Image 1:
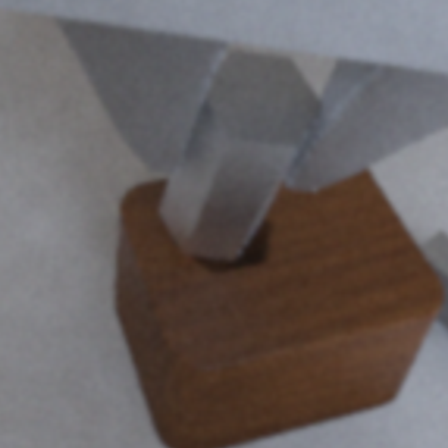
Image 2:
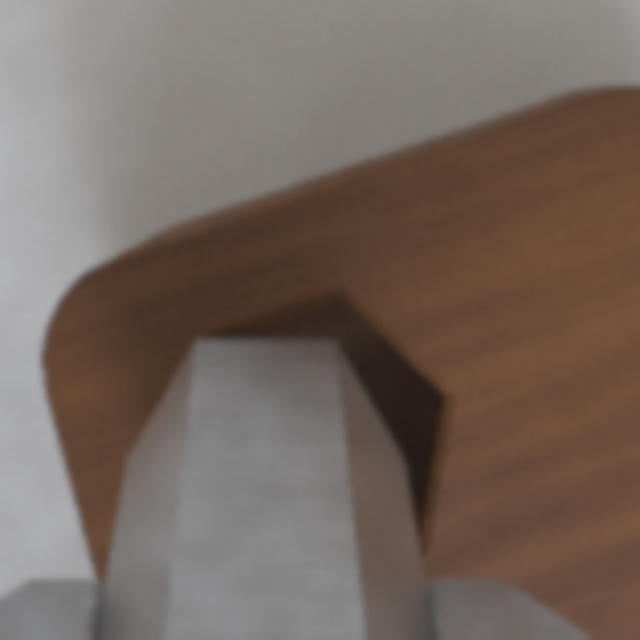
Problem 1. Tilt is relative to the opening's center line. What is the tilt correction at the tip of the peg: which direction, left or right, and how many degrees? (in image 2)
Right, 5°

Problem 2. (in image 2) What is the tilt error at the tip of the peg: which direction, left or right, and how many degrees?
Left, 5°

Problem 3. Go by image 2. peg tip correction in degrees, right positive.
5

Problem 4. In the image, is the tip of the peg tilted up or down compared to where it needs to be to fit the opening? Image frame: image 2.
up

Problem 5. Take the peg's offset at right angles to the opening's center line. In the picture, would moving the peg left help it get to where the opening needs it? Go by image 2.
No

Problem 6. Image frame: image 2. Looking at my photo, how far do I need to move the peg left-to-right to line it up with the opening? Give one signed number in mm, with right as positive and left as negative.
+3.7 mm

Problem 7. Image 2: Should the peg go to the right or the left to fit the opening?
It should go to the right.

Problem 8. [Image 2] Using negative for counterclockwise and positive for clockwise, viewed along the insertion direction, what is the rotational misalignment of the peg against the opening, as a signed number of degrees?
+19°

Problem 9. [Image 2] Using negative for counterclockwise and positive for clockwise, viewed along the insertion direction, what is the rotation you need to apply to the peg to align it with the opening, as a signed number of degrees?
-19°

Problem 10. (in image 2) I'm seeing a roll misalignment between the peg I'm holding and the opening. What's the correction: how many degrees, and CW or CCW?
19° CCW
